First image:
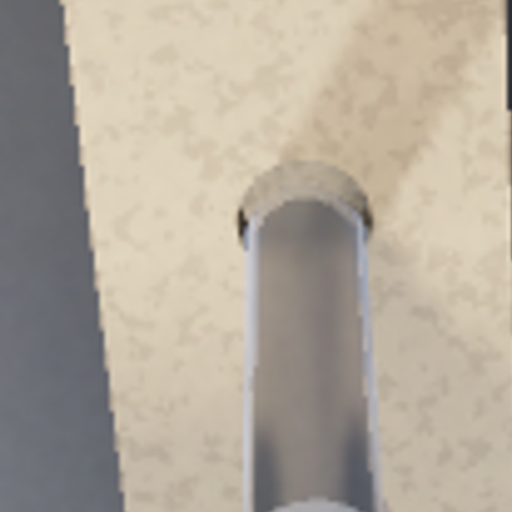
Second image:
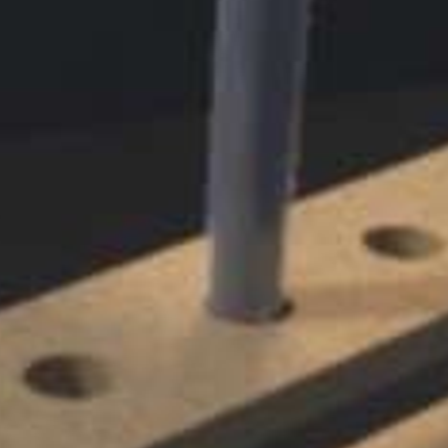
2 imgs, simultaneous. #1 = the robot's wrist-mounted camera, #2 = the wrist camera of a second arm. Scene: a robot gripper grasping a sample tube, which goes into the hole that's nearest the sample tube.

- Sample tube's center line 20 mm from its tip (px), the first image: [309, 383]
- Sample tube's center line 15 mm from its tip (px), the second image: [253, 158]
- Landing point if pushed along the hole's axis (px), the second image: [243, 307]
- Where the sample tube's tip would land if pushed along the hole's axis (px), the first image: [305, 233]
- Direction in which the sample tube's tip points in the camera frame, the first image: [-0.01, -0.53, 0.85]
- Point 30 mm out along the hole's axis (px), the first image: [311, 455]
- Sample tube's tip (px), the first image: [305, 234]
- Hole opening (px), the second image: [249, 304]
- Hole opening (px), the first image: [304, 221]
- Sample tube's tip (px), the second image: [243, 305]

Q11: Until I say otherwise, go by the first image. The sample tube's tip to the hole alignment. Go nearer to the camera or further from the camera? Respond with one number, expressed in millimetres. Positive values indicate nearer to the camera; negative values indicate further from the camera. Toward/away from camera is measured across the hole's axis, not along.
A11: +0.9

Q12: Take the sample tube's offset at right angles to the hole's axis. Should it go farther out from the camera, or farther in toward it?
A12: Farther in toward the camera, 0.9 mm.
